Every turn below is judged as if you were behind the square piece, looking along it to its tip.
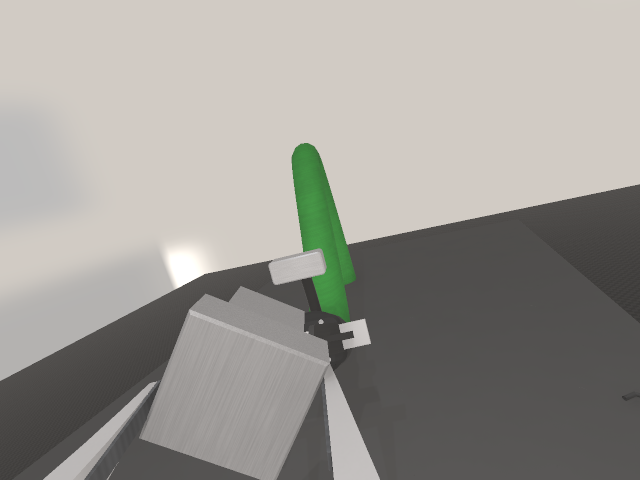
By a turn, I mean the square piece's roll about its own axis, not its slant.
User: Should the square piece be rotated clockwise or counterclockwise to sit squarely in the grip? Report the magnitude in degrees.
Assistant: counterclockwise, 29°

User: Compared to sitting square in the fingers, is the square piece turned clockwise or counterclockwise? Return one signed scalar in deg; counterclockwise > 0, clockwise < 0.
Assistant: -29
